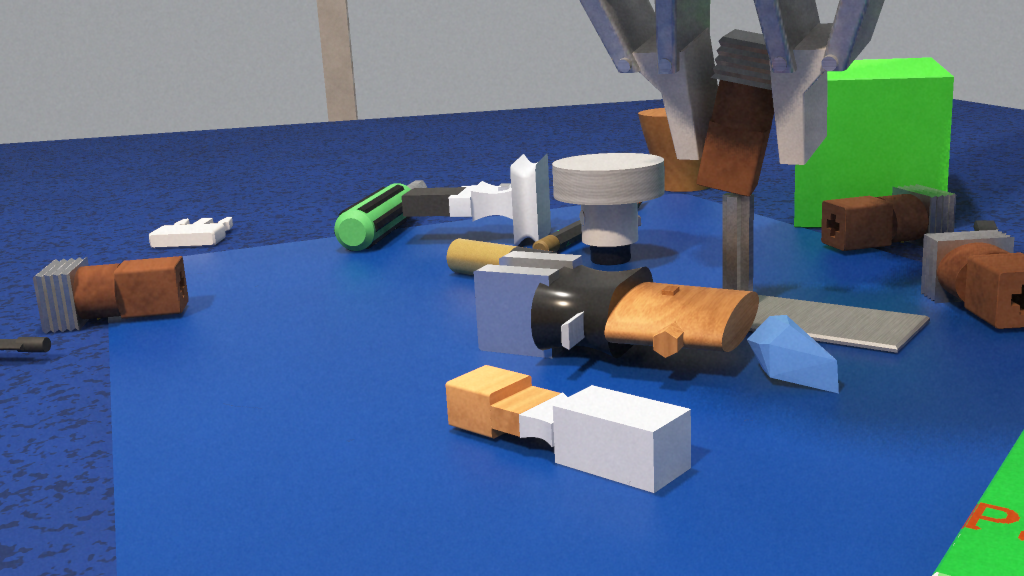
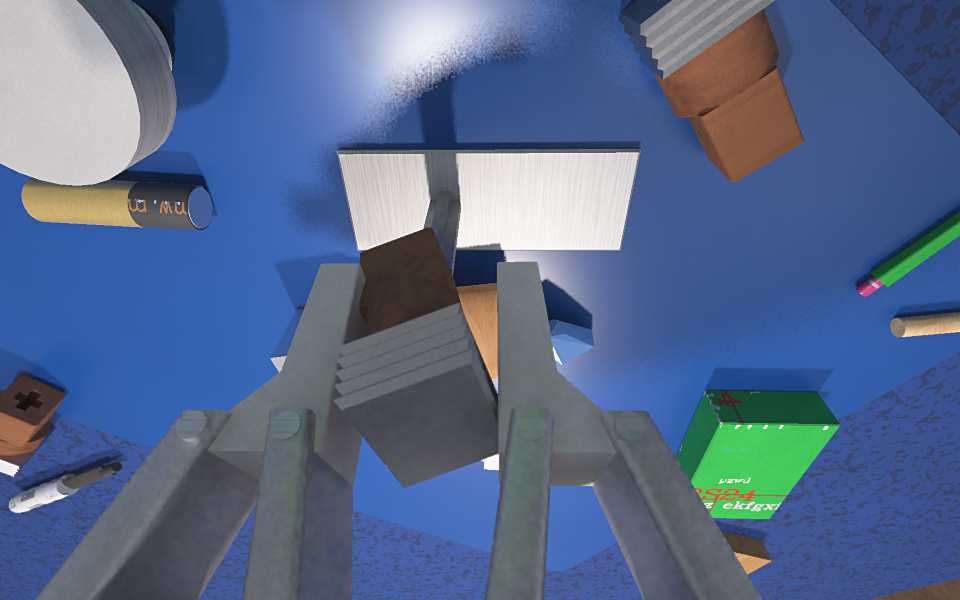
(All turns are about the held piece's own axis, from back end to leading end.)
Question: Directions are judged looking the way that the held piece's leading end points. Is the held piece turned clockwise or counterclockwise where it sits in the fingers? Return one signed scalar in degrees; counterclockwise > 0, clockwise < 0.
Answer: +15
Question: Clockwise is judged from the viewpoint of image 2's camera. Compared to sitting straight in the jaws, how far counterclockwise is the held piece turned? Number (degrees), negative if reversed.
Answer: +15
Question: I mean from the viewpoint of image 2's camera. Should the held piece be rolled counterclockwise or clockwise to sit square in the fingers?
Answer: clockwise
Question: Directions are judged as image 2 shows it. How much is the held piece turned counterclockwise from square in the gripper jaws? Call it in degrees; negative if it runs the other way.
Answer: +15
